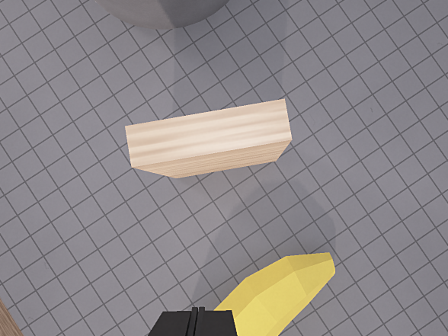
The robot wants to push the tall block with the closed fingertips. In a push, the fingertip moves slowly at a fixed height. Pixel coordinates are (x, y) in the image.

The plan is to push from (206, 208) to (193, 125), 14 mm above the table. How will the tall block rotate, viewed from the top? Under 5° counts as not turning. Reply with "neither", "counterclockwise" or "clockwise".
clockwise
